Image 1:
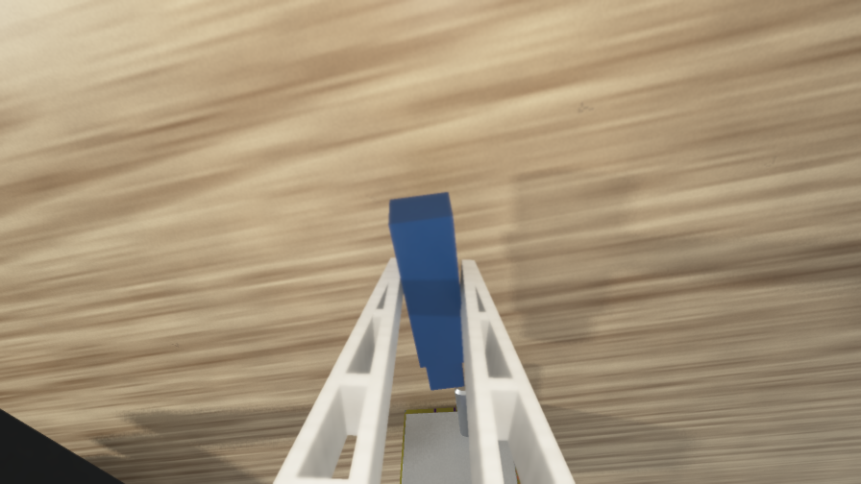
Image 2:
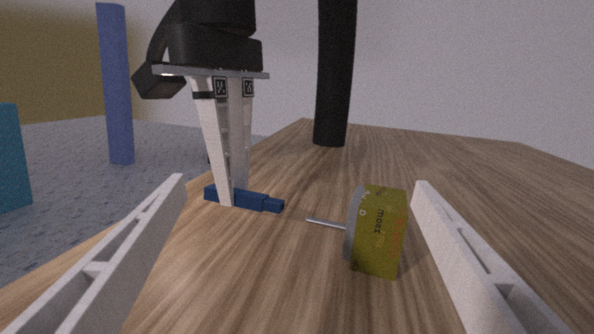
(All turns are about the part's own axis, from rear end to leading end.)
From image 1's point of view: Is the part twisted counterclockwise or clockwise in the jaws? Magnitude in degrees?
counterclockwise, 5°
